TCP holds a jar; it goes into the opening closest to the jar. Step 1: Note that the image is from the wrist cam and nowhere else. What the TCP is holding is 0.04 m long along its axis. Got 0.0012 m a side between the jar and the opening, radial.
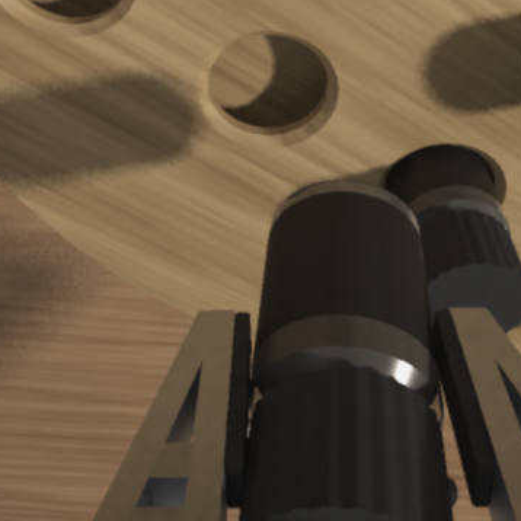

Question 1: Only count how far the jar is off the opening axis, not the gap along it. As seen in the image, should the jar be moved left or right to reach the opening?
Left

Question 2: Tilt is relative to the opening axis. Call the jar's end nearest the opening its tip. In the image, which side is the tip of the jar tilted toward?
Right

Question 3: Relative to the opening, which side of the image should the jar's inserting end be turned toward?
Left

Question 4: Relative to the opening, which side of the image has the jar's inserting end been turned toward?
Right
